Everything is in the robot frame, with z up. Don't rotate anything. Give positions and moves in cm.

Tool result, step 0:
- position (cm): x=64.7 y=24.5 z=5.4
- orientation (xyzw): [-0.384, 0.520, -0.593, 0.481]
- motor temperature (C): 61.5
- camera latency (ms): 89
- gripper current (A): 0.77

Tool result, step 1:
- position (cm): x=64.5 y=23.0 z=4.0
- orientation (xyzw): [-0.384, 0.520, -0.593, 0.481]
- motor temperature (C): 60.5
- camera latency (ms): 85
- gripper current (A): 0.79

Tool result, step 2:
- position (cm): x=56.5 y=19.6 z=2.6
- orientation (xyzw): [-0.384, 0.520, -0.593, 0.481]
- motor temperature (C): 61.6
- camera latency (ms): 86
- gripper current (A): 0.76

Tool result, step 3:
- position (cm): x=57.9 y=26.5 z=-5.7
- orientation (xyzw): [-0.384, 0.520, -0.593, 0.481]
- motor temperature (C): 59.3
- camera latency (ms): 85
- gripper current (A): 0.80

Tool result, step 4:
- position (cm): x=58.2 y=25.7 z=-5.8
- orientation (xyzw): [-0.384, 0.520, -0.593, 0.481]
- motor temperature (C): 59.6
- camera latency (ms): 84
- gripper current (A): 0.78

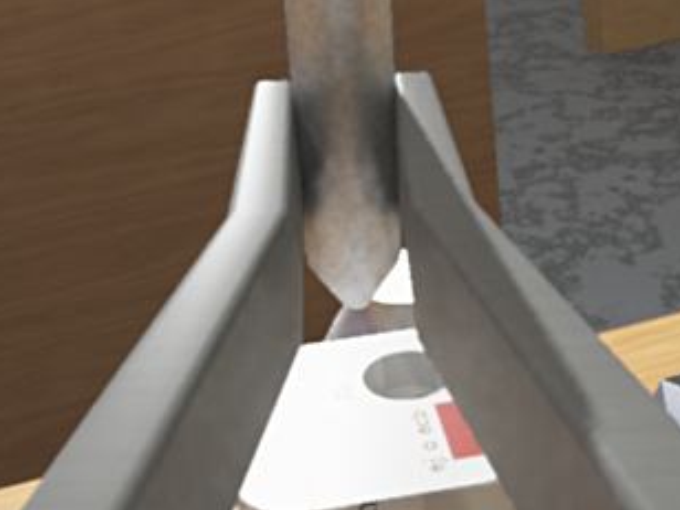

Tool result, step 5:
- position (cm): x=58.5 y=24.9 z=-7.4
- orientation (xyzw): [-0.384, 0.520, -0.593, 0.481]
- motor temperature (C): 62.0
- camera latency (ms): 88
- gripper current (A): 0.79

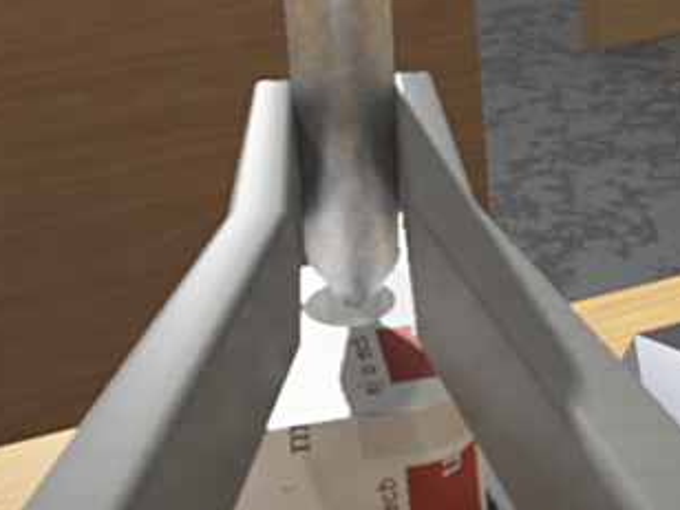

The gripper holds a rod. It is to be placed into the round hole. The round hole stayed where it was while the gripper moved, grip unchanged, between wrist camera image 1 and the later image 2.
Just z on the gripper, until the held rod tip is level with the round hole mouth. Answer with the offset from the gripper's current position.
x=0.0 y=0.0 z=-0.2
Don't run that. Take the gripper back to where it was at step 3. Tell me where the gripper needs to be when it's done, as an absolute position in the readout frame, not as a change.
x=57.9 y=26.5 z=-5.7
